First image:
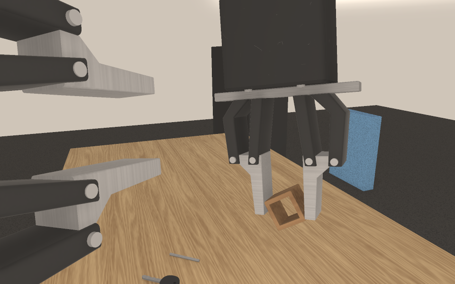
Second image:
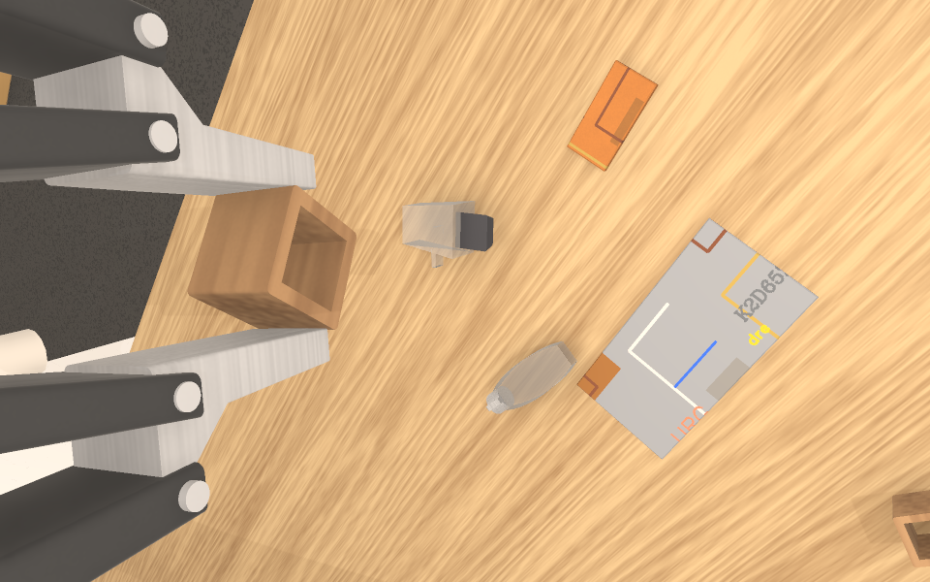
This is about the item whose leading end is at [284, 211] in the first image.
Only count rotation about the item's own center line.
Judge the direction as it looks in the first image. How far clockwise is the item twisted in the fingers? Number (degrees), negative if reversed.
-26
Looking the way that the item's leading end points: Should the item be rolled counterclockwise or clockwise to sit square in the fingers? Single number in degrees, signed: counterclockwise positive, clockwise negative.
+26
